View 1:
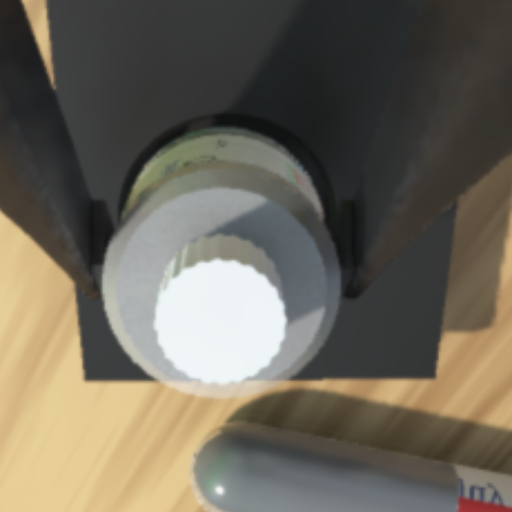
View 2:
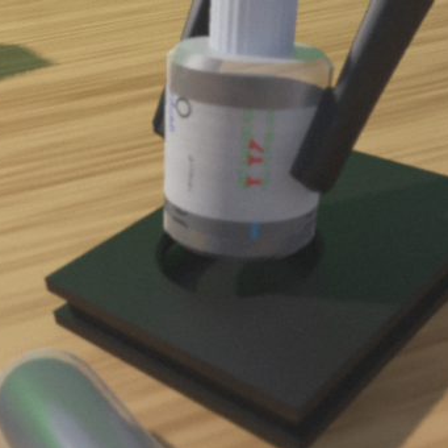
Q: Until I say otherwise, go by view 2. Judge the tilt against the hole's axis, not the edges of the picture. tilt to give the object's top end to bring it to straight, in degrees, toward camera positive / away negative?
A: +9°
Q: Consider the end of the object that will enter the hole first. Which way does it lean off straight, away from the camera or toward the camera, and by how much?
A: Toward the camera, 9°
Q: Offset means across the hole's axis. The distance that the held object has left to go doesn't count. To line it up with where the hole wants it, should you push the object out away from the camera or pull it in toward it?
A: Pull in
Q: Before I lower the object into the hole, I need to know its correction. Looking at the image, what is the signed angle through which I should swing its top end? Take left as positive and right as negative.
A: 7°
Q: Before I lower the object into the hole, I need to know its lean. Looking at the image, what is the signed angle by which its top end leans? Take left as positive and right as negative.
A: -7°
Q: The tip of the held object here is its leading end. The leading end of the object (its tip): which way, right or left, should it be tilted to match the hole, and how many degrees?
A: Right, 7°
